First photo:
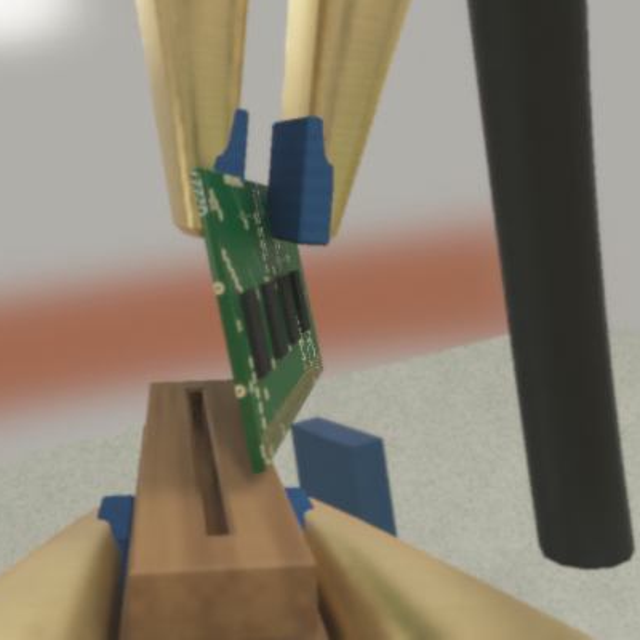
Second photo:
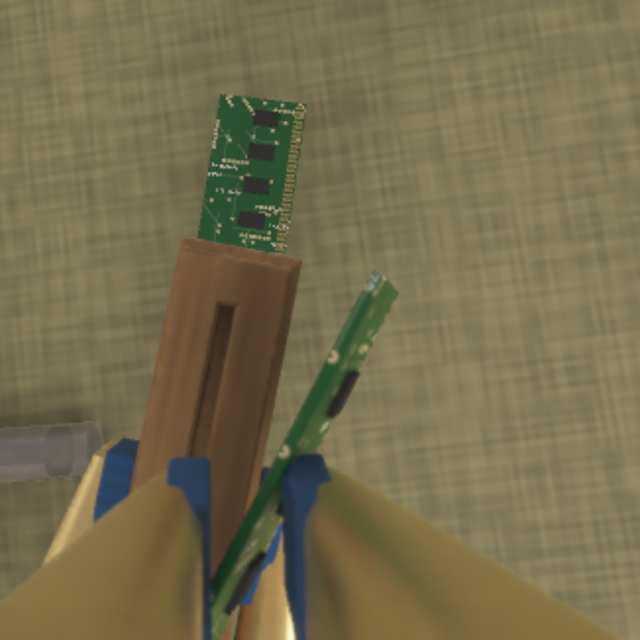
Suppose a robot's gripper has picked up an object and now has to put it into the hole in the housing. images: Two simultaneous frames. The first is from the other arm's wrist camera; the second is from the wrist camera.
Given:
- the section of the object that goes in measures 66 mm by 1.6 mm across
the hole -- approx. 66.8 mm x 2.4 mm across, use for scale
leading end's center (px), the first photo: (297, 408)
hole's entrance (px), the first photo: (203, 439)
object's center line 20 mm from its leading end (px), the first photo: (271, 283)
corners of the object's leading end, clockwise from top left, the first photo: (315, 372), (323, 371), (267, 469), (254, 471)
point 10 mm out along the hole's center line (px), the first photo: (201, 370)
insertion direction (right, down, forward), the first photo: [0.02, 1.00, 0.03]
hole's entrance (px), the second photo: (184, 524)
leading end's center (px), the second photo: (293, 486)
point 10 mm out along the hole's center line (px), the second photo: (176, 544)
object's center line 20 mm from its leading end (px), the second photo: (270, 507)
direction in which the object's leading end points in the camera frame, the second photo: [0.17, 0.20, 0.96]
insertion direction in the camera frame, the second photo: [0.02, 0.10, 1.00]
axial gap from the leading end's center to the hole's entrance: 2 mm
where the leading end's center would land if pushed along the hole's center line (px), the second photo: (293, 483)
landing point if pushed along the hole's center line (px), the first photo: (297, 419)
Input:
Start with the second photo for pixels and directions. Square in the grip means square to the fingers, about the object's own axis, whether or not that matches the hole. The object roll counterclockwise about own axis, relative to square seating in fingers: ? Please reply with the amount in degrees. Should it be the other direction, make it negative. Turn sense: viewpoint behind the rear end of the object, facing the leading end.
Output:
-30
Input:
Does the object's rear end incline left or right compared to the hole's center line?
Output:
left
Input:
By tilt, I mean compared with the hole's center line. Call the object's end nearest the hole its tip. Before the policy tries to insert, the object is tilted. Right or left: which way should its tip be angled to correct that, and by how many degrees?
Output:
Left, 9 degrees
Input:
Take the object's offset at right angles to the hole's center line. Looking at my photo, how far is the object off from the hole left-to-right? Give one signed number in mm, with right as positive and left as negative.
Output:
+17 mm
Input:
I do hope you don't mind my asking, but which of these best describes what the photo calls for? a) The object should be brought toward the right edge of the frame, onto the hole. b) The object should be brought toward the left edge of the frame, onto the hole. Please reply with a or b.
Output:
b
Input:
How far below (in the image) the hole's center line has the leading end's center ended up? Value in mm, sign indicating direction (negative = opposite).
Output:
-6
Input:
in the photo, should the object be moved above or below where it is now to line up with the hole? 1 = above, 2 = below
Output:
2
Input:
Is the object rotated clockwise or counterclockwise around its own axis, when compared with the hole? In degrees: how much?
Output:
17 degrees clockwise
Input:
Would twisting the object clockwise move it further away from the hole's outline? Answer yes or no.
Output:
Yes
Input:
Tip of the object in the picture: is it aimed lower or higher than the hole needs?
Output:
lower
